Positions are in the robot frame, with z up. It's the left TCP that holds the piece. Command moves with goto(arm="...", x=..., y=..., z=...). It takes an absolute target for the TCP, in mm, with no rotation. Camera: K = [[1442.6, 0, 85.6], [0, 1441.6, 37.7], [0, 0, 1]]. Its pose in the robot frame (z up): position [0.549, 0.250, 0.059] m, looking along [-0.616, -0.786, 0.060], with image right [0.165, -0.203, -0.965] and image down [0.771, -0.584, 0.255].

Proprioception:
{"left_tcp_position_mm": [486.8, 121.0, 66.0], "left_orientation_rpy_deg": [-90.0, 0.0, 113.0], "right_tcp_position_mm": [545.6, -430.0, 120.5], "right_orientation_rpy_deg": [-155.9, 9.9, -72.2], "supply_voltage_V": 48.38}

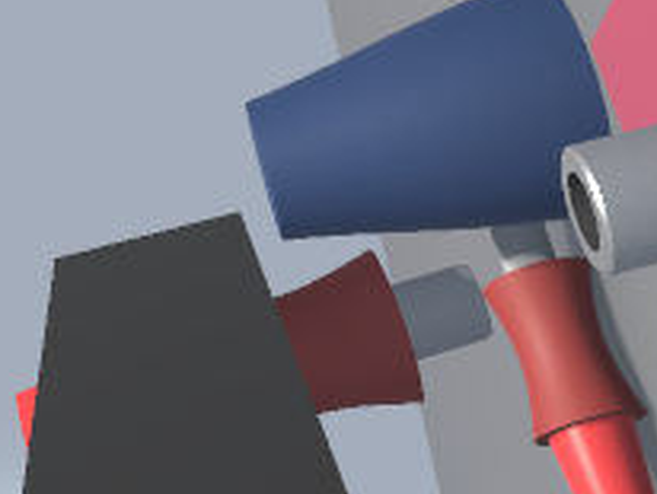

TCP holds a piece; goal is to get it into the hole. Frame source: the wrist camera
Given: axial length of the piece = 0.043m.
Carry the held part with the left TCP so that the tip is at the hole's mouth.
goto(arm="left", x=484.1, y=127.7, z=55.5)

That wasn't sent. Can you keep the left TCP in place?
goto(arm="left", x=486.8, y=121.0, z=66.0)
